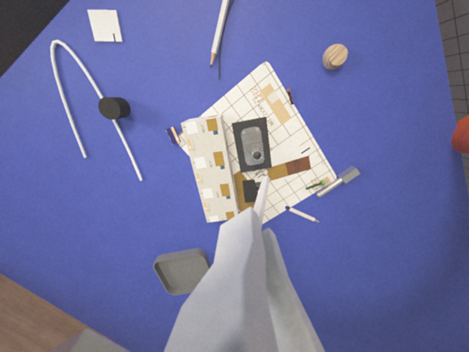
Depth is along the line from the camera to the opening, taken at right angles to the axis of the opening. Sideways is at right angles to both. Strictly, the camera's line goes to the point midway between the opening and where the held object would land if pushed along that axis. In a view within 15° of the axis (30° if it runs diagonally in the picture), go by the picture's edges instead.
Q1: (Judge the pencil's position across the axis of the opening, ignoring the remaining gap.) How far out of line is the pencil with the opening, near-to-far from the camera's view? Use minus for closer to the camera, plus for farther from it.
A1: -3.0 mm

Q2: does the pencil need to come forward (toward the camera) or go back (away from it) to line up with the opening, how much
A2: back, 3.0 mm

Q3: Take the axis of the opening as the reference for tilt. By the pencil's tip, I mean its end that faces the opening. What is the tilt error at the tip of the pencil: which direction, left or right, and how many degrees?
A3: Right, 11.5°

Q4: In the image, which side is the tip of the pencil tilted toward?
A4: Right

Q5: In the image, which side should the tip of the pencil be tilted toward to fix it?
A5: Left

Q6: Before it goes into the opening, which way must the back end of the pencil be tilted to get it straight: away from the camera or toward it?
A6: The back end must be tilted 8.8° away from the camera.

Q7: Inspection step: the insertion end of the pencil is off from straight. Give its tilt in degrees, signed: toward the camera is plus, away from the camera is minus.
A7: -8.8°

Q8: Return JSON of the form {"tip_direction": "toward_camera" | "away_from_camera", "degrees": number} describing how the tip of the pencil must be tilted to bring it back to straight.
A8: {"tip_direction": "toward_camera", "degrees": 8.8}

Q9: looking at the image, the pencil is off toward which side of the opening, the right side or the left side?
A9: the right side
